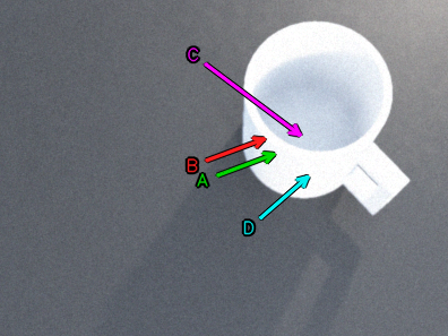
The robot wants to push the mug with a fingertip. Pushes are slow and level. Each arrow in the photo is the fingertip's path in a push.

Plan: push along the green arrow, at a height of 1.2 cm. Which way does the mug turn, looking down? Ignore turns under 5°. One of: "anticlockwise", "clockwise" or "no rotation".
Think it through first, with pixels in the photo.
The push goes from (218, 175) to (273, 154).
In the photo, it goes mostly right.
The center of mass is at (315, 128). Projected to the push's height, it's at (310, 141).
The push's line passes through the center of mass.
Pushing right, through the center of mass, slides it with almost no turn.
Answer: no rotation
